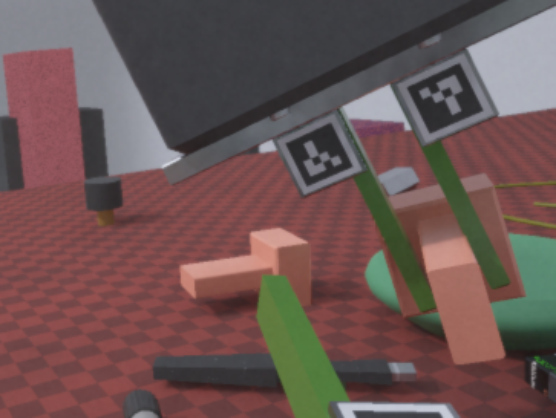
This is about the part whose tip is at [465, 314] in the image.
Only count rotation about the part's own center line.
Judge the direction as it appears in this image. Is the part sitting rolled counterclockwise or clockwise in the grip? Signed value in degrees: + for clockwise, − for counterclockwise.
8.9

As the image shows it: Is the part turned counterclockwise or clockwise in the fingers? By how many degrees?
Clockwise, 8.9 degrees
